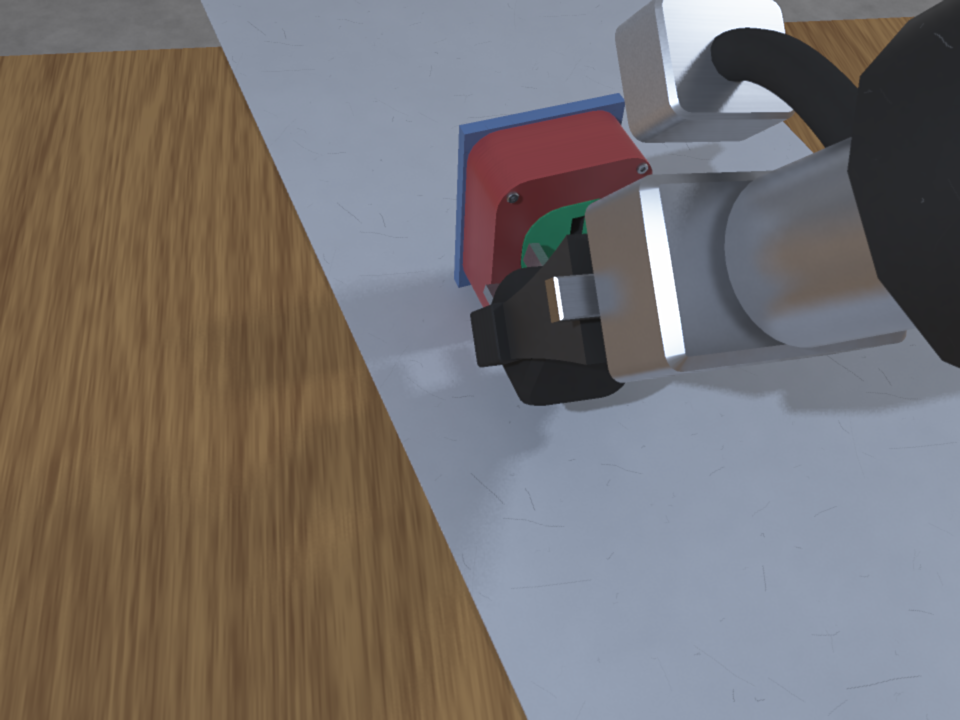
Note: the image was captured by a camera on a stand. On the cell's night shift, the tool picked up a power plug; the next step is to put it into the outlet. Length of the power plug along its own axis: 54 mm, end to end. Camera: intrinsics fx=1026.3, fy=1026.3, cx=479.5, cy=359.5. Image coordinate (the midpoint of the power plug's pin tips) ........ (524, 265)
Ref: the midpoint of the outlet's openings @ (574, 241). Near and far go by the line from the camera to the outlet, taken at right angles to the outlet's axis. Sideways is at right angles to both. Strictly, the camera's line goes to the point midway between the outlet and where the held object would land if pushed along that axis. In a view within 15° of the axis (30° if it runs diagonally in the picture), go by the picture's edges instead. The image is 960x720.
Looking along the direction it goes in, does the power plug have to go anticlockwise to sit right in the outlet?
Yes
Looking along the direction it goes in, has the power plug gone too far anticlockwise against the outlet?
No
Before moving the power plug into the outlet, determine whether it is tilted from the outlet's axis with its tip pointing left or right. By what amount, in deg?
0°
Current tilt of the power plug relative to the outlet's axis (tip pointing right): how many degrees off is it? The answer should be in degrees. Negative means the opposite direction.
0
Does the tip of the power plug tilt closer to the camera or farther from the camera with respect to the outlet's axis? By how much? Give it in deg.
0°
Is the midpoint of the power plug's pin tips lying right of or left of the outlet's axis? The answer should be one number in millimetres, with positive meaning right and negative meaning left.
-20.5
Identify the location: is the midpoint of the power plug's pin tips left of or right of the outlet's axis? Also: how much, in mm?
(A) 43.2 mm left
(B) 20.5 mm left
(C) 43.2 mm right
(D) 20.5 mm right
B
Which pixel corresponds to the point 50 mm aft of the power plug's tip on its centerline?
(581, 364)
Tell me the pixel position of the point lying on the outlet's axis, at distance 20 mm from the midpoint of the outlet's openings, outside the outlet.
(597, 277)
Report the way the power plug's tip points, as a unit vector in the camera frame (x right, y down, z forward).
[-0.36, -0.72, 0.59]
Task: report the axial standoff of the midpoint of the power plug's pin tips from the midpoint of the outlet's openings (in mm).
2.1 mm
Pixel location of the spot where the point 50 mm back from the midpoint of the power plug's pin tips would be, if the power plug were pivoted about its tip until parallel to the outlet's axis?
(581, 364)
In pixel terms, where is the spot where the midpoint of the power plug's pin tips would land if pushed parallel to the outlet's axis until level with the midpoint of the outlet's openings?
(522, 262)
